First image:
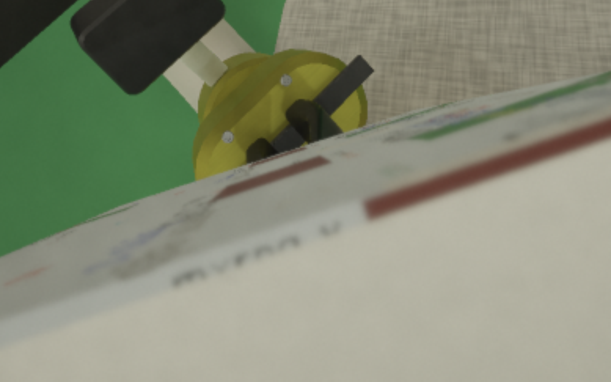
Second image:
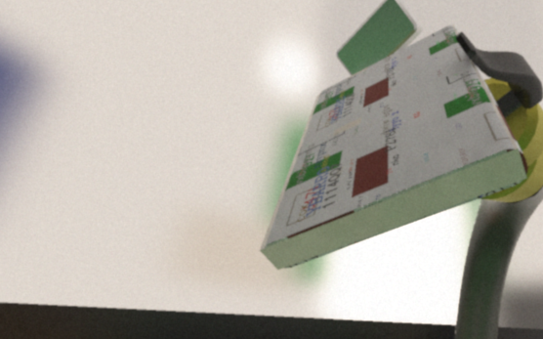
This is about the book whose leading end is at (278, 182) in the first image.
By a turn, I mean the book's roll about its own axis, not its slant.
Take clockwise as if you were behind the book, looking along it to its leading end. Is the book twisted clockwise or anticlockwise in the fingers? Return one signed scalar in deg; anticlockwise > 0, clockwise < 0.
+17
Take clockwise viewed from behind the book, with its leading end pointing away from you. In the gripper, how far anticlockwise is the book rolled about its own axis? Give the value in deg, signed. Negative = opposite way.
+17
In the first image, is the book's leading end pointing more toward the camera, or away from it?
Away
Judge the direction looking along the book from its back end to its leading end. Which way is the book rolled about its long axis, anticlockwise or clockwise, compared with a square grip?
Anticlockwise
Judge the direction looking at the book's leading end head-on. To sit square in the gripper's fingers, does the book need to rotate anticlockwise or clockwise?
Anticlockwise
